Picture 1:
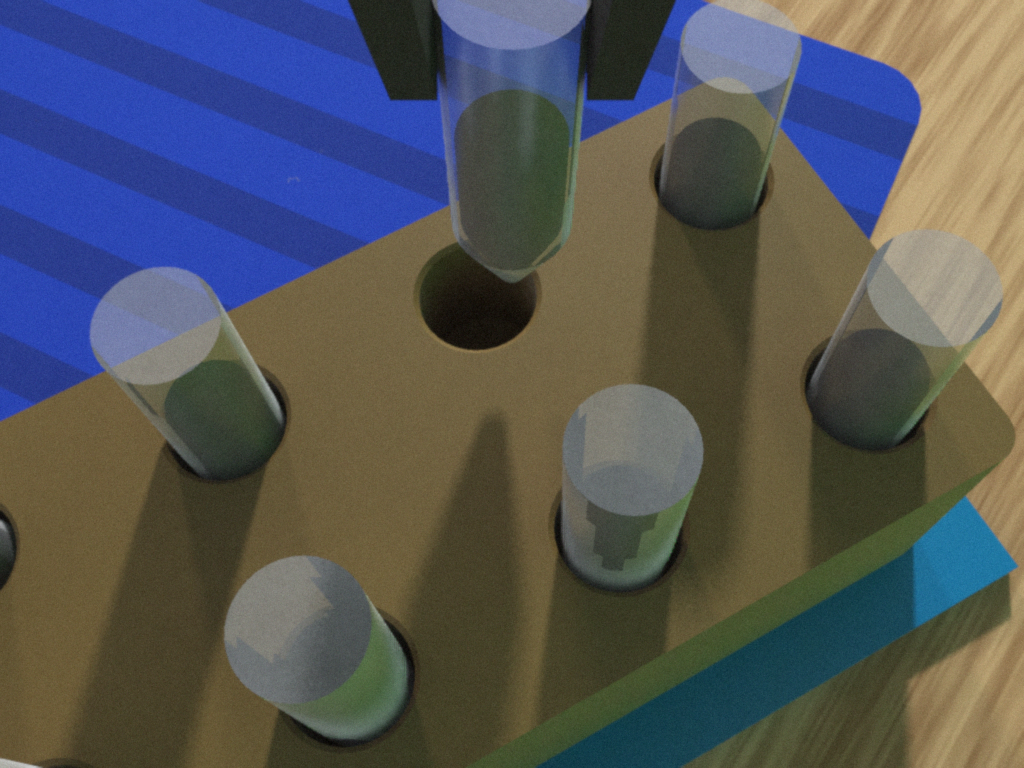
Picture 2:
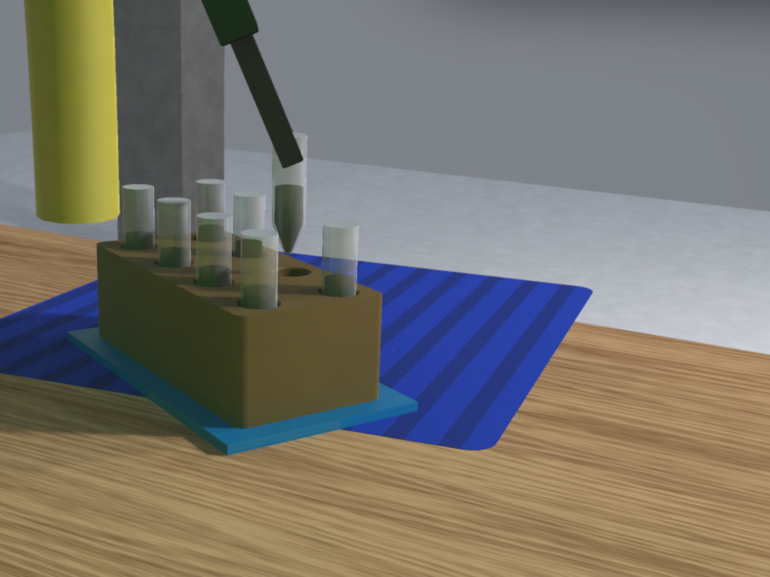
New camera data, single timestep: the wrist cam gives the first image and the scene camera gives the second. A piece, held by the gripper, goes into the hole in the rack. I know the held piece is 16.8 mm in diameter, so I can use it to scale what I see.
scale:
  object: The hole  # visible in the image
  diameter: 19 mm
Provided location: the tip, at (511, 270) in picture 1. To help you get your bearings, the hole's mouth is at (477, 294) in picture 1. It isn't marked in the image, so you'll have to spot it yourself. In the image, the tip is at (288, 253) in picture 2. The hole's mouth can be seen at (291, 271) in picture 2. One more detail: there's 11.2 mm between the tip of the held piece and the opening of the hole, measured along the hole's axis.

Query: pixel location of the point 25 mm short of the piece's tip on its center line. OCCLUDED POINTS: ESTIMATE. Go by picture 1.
(511, 176)
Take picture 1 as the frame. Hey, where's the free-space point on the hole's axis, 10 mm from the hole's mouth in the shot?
(473, 263)
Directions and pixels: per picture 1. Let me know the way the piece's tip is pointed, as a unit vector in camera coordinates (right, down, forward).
[0.00, 0.39, 0.92]
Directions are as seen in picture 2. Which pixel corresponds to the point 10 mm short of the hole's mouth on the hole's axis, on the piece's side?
(291, 252)
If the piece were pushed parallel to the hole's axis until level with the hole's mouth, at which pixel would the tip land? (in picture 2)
(287, 274)
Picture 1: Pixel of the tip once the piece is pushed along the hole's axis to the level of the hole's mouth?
(514, 304)
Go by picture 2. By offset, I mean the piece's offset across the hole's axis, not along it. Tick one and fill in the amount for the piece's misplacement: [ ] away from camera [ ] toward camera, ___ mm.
Toward camera, 6 mm
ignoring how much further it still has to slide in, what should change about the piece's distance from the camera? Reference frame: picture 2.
make it farther
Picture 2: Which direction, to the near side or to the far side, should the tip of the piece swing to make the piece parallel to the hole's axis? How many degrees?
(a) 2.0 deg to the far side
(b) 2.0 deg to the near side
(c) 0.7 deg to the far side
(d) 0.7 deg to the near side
b
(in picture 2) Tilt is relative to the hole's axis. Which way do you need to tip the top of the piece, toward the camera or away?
away
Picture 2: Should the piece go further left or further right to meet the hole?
right
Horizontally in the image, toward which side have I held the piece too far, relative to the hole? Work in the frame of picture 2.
The left.
